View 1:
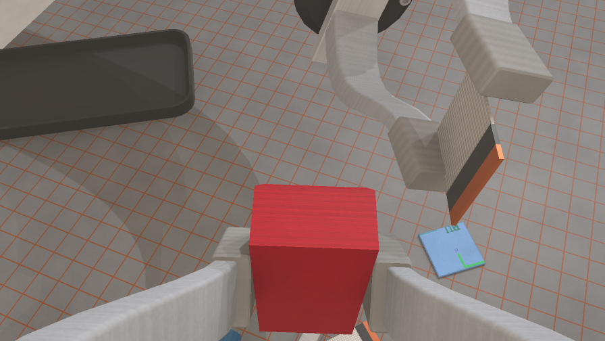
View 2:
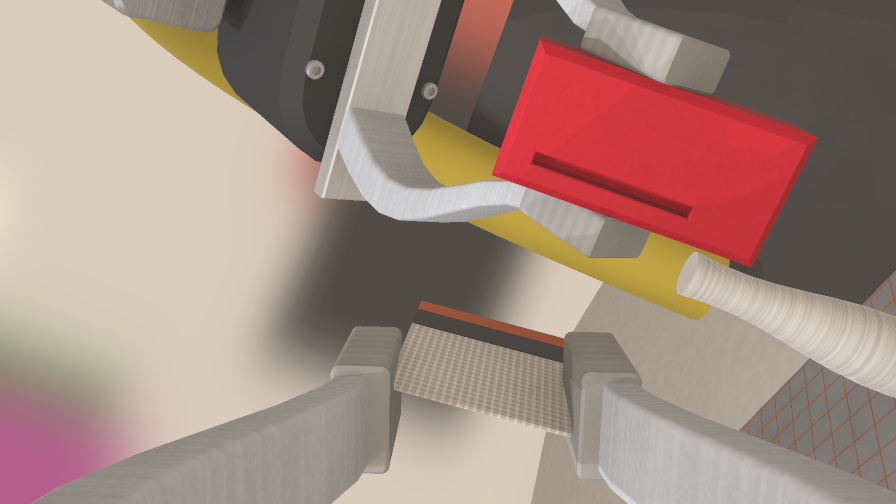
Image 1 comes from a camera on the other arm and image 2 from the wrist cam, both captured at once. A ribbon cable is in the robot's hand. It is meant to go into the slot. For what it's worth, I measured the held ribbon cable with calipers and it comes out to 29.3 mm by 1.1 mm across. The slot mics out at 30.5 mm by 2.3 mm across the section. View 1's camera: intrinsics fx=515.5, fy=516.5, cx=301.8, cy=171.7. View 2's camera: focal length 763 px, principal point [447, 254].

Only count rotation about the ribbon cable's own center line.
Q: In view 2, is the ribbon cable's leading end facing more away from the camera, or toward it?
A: away
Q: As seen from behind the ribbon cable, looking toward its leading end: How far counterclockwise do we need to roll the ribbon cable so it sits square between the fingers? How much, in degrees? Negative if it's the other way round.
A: 12.1
